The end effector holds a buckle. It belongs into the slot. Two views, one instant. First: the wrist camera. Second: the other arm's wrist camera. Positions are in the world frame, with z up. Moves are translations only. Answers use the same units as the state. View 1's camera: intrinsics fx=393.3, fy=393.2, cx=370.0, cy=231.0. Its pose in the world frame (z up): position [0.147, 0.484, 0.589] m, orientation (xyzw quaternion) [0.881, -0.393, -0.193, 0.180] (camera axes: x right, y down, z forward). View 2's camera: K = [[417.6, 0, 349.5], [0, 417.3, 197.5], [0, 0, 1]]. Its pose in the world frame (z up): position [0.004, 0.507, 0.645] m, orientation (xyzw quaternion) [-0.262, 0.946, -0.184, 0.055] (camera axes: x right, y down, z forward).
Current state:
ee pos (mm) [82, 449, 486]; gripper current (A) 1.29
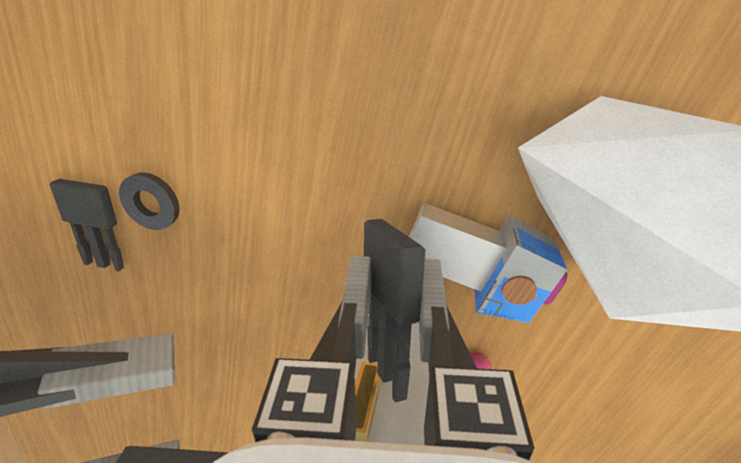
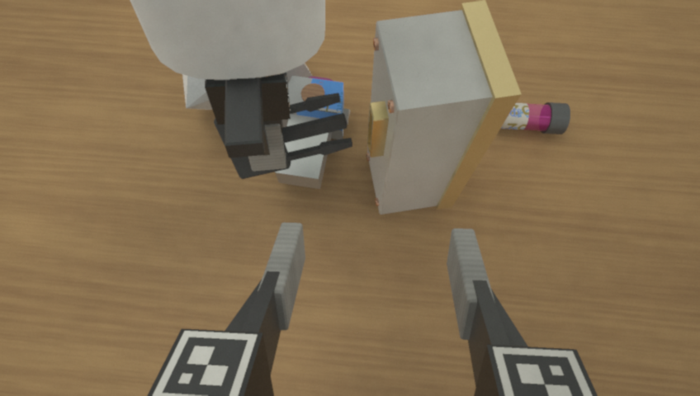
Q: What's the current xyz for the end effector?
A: [82, 449, 486]
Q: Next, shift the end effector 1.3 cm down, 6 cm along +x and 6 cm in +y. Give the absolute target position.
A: [142, 509, 473]
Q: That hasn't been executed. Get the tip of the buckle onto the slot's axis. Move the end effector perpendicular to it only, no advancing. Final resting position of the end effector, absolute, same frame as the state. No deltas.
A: [77, 455, 487]
